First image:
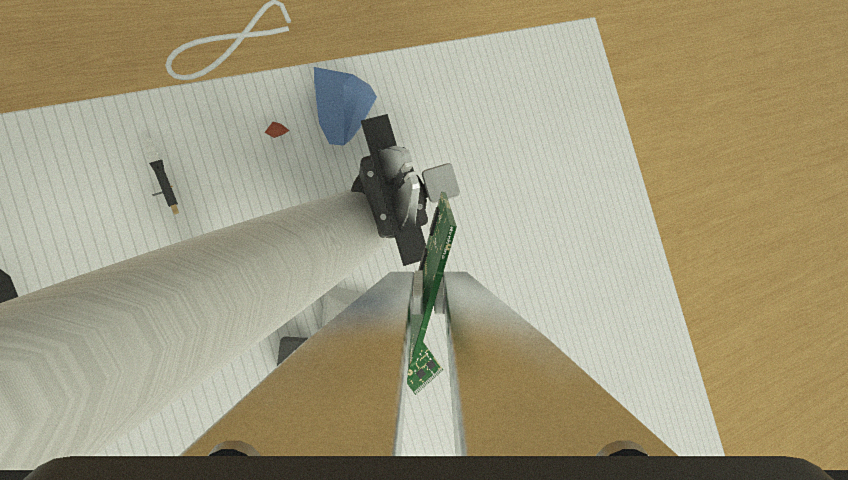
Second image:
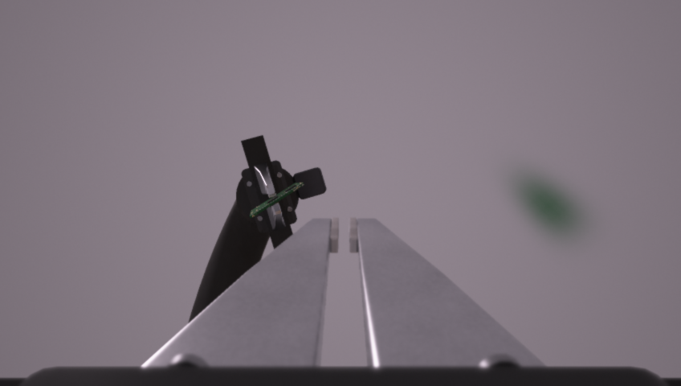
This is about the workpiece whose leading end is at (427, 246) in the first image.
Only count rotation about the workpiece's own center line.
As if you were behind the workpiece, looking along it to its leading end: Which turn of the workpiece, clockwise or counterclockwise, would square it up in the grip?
counterclockwise
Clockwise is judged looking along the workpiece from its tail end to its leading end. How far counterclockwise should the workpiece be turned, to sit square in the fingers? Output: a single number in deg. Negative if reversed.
15.5
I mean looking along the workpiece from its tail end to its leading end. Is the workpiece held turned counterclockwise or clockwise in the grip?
clockwise
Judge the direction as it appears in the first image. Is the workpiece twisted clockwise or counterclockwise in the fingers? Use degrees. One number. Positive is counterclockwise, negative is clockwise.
-15.5
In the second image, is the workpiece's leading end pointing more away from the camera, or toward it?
toward
